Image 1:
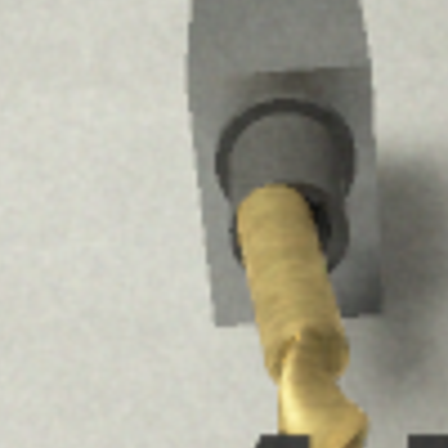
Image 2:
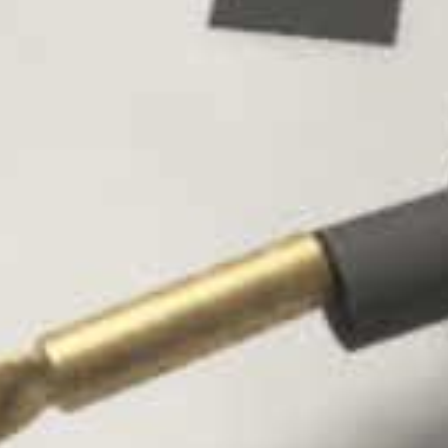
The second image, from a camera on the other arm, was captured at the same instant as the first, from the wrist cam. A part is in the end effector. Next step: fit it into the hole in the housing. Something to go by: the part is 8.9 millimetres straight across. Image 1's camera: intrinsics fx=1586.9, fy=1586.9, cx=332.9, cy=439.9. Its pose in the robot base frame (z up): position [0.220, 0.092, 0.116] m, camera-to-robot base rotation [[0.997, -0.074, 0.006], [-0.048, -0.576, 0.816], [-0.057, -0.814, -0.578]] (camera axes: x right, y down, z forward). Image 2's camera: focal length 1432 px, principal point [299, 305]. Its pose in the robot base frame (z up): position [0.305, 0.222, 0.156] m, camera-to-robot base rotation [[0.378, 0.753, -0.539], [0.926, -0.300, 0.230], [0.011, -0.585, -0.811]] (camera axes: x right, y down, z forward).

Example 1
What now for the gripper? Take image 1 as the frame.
Swing the part's tail end 5 degrees left, pivoting on its leading end. Shift the part 1.9 mm right and 2.9 mm to the far side. Then push it straight in.
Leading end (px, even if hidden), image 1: [272, 215]
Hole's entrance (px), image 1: [289, 235]
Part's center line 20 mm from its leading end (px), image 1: [293, 298]
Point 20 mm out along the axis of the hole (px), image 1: [294, 320]
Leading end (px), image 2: [322, 265]
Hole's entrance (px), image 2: [331, 291]
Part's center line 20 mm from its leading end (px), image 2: [159, 331]
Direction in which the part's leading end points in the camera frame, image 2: [0.89, -0.37, 0.28]
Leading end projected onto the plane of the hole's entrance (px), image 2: [326, 263]
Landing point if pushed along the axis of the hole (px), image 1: [272, 214]
